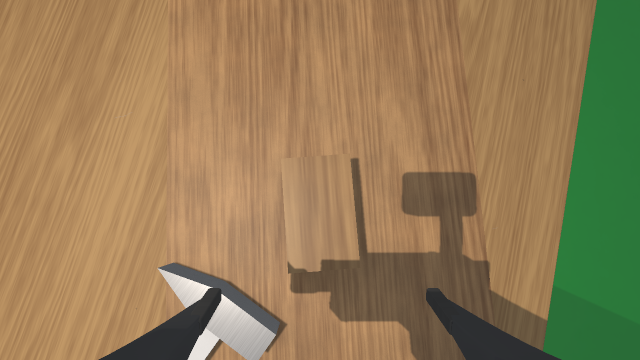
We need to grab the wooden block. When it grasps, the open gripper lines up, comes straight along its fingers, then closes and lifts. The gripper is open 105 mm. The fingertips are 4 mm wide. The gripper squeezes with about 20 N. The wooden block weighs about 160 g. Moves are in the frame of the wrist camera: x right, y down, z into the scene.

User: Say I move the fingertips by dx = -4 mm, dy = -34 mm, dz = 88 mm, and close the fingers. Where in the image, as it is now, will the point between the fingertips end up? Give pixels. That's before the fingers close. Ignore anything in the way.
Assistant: (318, 210)

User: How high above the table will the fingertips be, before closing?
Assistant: 55 mm

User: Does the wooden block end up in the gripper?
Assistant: No.

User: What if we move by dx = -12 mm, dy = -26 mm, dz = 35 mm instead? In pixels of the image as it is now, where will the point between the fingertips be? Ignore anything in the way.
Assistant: (304, 232)

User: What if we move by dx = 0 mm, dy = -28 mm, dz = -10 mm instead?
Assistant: (324, 244)
